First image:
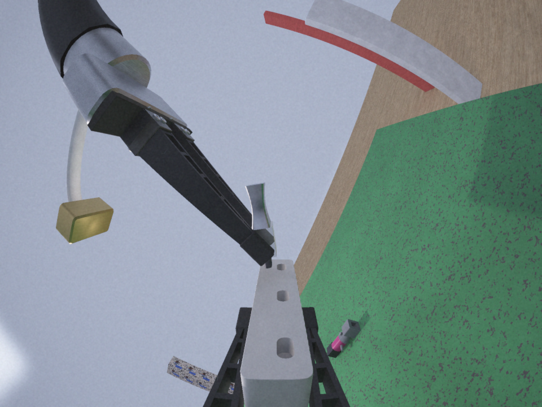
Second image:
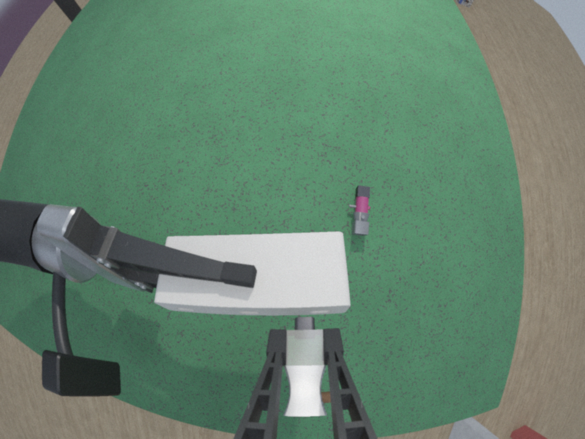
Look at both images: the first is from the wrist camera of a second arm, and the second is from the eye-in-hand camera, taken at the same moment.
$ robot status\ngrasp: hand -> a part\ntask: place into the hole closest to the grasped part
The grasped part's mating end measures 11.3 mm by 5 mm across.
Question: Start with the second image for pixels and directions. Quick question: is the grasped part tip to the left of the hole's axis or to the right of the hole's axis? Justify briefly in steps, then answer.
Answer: Tip at [304, 318], hole at [320, 311]
Gap along the axis ≈ 5.0 mm
Pushed straight in, it lands at [304, 309]
Its miss has a component of 16.0 px left
Scale that way ≈ 1.71 px/mm
Offset = 16.0 / 1.71 = 9.4 mm
Answer: left
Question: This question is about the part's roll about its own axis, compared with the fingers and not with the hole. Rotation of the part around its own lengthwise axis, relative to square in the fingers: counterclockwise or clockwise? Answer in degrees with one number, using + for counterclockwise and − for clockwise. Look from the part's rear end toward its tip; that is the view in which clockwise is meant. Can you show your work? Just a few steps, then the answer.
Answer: Across its tip, its midline runs from [295, 318] to [314, 318]
Square in the fingers, that would run from [295, 318] to [314, 318]
So it's rolled about 0°
Answer: 0
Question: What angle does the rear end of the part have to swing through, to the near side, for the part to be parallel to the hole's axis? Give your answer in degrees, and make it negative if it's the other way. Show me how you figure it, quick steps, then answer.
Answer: If it were straight, the part would be seen about 81° from end-on
It's seen about 73° from end-on
Its rear end leans 81 - 73 = 8° to the near side, so its tip points to the far side
Answer: -8
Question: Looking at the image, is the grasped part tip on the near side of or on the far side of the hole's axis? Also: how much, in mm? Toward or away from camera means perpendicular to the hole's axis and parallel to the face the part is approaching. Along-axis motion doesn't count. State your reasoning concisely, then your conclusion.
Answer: The second image: tip at [304, 318], hole at [320, 311]
The first image: tip at [268, 265], hole at [281, 266]
Let g be the gap along the axis, d the offset away from the second image's camera, and s the offset to the right in the second image
s ≈ -9.3 mm
In the second image it looks 3.2 mm out along the axis: 0.98 g + 0.18 d + 0.01 s = 3.2
In the first image it looks -8.8 mm across the axis (right is positive): 1.0 d - 0.06 s = -8.8
Solving: g = 5.1 mm, d = -9.4 mm
Answer: 9.4 mm to the near side
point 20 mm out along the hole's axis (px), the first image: [281, 240]
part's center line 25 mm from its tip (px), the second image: [305, 361]
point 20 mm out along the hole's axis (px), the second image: [321, 344]
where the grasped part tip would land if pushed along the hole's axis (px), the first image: [268, 272]
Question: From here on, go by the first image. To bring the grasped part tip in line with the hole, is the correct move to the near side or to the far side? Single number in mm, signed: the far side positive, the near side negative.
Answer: 9.6
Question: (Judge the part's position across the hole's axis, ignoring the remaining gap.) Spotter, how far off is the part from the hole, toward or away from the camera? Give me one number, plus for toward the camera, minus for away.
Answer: +9.6 mm
